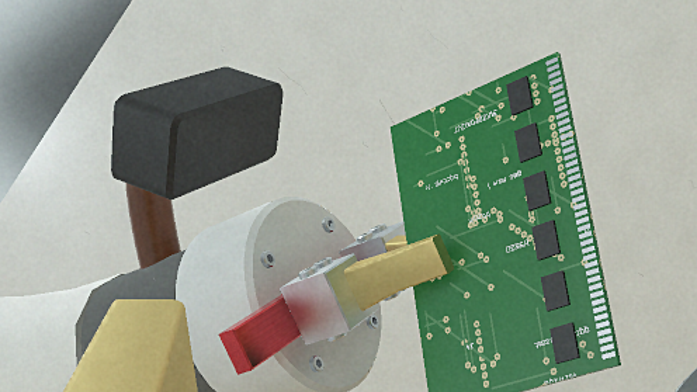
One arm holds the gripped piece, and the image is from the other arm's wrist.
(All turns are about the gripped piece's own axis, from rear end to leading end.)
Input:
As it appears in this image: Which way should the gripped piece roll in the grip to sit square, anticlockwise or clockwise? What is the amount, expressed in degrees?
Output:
anticlockwise, 30 degrees
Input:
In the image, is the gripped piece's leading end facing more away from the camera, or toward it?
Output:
toward
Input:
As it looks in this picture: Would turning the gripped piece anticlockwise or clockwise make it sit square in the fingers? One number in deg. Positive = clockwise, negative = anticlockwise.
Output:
-30
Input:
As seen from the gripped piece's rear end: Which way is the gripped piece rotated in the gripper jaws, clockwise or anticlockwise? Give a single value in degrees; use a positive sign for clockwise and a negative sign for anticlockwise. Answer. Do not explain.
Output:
-30
